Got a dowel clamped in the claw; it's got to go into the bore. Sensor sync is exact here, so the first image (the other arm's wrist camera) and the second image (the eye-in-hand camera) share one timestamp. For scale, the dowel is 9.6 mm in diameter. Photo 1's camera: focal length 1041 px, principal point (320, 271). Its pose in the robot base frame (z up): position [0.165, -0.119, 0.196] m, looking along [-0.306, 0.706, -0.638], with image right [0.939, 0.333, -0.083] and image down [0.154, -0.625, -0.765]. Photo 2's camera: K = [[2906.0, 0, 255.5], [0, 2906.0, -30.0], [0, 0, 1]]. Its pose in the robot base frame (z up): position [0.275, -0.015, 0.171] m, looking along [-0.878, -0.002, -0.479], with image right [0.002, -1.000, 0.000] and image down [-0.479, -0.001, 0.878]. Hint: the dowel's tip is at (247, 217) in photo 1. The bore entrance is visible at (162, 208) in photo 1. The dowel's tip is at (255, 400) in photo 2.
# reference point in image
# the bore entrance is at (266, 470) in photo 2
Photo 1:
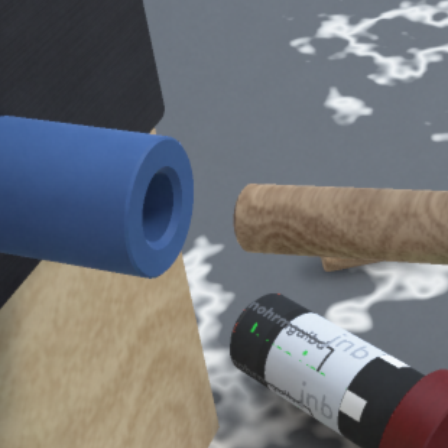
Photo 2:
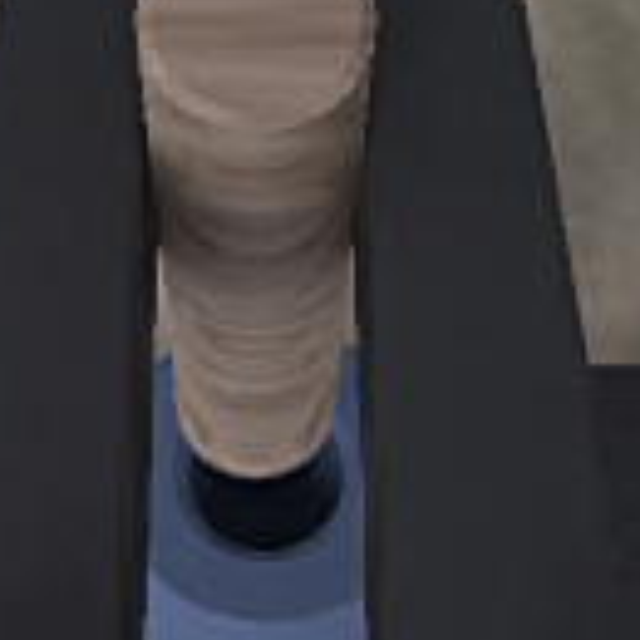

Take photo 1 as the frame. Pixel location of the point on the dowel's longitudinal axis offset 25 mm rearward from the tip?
(419, 226)

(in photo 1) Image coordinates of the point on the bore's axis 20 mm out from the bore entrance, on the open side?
(293, 228)

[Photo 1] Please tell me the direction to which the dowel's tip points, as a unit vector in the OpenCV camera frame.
[-0.92, -0.07, 0.38]

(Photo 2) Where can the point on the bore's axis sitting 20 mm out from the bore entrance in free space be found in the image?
(268, 356)

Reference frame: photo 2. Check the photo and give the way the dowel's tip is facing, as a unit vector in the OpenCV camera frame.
[0.00, 0.38, 0.93]

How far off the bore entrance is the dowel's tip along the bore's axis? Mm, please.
13 mm

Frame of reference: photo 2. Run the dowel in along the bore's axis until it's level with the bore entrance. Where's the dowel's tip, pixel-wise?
(255, 470)

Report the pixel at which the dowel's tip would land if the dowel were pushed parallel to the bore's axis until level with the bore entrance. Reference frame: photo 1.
(165, 205)

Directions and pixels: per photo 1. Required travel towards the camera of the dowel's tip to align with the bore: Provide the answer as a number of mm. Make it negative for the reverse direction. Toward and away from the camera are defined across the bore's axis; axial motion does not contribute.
1

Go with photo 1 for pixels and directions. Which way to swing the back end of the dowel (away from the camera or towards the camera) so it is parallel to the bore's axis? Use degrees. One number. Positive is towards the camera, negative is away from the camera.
-4

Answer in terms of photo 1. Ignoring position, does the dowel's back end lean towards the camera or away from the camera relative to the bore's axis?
towards

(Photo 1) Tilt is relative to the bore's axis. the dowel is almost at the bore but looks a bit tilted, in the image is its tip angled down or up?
its tip is angled down.

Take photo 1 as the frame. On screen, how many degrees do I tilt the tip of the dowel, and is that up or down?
5°, up
